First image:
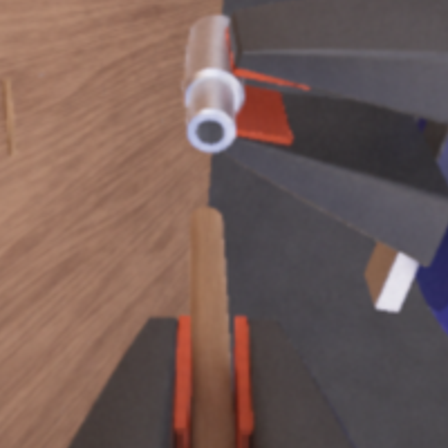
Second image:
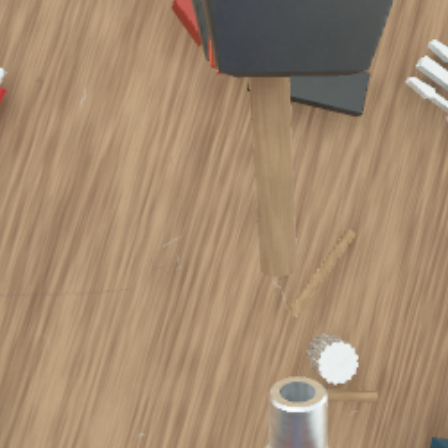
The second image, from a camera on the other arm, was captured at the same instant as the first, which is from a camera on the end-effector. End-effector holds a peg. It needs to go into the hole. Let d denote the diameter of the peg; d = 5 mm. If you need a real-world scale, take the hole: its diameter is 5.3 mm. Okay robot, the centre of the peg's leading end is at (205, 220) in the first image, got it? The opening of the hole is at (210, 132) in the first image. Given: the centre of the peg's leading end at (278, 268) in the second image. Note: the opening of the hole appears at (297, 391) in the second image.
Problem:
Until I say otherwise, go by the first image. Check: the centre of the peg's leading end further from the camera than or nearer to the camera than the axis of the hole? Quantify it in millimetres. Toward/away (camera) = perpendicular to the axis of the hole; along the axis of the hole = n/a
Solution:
further, 3 mm
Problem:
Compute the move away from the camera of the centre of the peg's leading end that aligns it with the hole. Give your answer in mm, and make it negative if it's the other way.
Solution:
-3
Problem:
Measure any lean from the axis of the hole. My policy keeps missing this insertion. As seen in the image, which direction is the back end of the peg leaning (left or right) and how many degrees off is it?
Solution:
Right, 4 degrees
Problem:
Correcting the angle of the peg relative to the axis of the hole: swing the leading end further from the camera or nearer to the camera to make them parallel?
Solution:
further
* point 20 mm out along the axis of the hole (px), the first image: (205, 207)
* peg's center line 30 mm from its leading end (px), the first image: (211, 401)
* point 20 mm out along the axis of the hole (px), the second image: (298, 263)
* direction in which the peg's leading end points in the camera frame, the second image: [0.04, 0.94, 0.33]
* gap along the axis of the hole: 20 mm
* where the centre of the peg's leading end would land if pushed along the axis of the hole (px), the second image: (279, 394)
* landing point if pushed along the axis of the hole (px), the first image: (210, 145)
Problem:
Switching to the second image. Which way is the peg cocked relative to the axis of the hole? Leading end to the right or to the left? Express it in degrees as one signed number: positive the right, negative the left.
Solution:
2
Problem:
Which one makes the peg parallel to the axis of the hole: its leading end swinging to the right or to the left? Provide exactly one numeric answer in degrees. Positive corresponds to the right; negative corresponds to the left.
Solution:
-2
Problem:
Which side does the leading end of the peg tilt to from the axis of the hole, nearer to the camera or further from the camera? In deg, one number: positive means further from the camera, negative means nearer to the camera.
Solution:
4
